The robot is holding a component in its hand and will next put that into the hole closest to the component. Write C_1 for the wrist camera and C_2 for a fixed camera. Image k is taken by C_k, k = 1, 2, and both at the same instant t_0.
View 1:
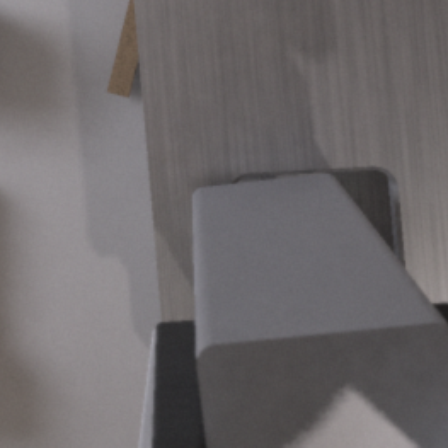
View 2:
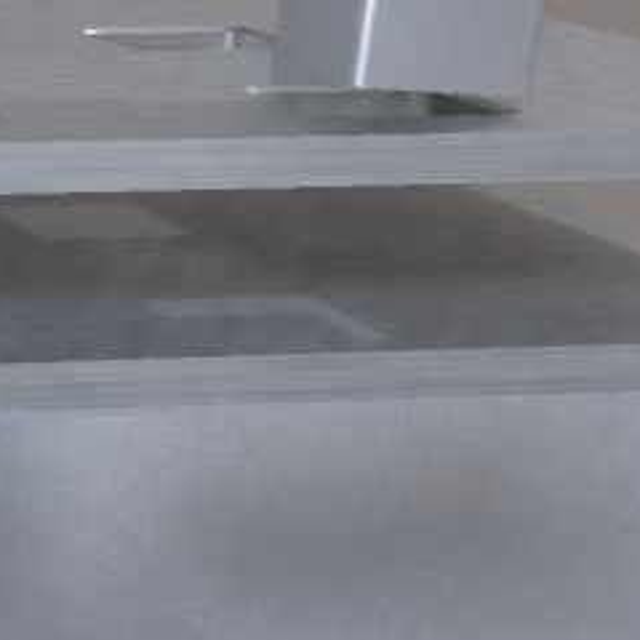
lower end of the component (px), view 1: [271, 251]
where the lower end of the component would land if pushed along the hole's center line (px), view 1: [271, 247]
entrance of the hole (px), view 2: [377, 99]

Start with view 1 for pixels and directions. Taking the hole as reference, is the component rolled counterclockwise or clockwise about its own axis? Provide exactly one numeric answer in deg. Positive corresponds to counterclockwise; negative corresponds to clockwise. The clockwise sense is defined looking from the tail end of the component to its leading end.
2

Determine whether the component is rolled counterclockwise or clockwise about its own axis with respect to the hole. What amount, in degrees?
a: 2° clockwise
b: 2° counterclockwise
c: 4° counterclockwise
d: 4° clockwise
b
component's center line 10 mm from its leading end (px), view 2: [405, 26]

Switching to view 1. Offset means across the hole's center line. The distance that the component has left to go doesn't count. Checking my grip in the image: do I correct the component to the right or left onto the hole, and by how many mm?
Right, 10 mm

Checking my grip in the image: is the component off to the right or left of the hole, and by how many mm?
Left, 10 mm
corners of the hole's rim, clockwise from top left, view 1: [231, 178], [392, 169], [406, 330], [244, 333]

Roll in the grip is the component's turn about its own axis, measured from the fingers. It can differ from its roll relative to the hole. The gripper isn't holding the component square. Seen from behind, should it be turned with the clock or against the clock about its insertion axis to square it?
It should be turned with the clock.

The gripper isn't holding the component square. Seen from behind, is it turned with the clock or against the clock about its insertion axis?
It's turned against the clock.
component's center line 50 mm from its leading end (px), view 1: [309, 370]
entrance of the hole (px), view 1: [317, 253]
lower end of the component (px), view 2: [395, 89]
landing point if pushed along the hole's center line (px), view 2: [393, 108]

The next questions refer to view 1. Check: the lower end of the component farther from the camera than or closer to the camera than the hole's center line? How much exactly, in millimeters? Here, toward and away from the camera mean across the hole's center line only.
closer, 2 mm

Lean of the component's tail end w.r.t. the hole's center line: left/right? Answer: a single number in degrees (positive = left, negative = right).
-6

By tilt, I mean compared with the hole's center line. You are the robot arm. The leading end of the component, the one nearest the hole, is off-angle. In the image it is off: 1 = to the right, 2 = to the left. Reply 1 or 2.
2
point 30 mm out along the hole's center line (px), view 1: [326, 301]
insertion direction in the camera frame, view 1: [0.17, -0.01, 0.99]
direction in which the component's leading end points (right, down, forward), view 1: [0.05, -0.08, 1.00]

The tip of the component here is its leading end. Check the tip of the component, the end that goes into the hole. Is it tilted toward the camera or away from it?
Toward the camera

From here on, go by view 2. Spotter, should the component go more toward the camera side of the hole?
No

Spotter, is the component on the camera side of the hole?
Yes
